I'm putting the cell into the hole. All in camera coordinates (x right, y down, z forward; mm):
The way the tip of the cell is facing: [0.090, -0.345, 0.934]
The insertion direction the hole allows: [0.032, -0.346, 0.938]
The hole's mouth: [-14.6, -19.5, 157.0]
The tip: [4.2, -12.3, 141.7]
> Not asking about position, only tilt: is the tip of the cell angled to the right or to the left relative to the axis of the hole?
right
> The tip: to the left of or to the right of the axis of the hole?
right
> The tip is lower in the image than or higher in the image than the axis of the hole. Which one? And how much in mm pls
lower, 1 mm
